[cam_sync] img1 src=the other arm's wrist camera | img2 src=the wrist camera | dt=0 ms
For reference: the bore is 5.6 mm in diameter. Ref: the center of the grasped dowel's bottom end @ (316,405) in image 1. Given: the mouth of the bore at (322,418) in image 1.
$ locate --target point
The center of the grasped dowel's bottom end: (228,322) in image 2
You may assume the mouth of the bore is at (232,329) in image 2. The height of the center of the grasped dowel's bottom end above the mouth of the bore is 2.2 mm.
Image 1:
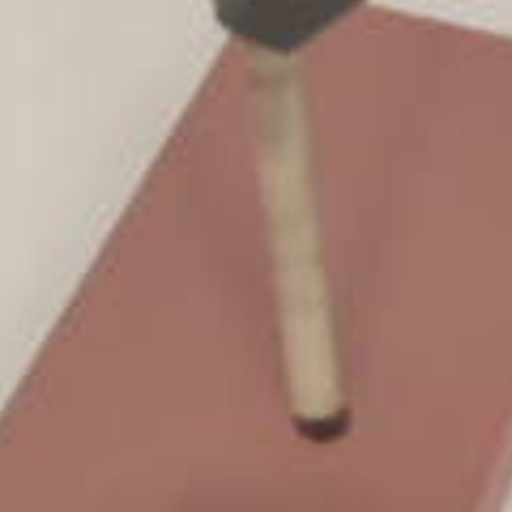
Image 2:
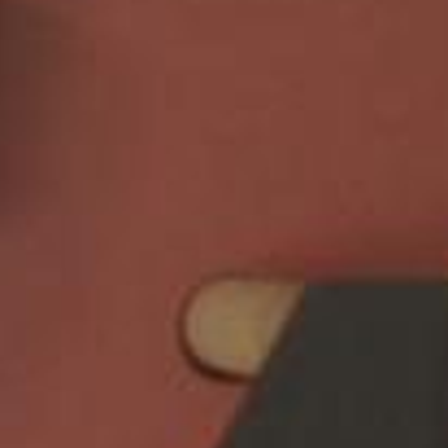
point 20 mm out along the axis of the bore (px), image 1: (318,282)
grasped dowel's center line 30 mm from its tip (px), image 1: (276,101)
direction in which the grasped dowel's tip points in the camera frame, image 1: [0.13, 0.88, 0.46]
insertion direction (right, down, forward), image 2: [-0.02, 0.05, 1.00]
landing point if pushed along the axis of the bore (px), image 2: (232,318)
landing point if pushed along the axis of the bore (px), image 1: (316,419)
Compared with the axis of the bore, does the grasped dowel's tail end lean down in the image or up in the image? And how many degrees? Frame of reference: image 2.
up, 2 degrees
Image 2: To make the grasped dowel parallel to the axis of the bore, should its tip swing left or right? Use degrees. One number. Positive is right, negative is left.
24
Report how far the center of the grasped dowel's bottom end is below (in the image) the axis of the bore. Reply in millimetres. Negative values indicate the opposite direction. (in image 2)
-0.5
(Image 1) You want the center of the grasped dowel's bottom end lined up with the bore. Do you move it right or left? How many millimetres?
right, 0.5 mm
